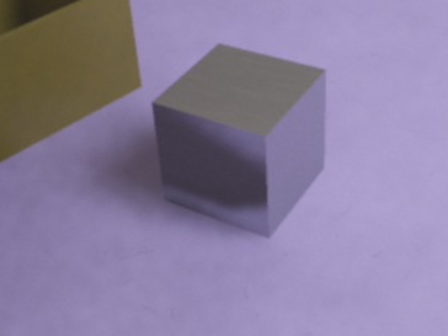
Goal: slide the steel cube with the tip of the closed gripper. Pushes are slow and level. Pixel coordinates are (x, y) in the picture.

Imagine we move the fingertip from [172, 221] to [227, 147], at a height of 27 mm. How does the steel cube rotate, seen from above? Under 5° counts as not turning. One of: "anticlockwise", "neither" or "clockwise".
neither
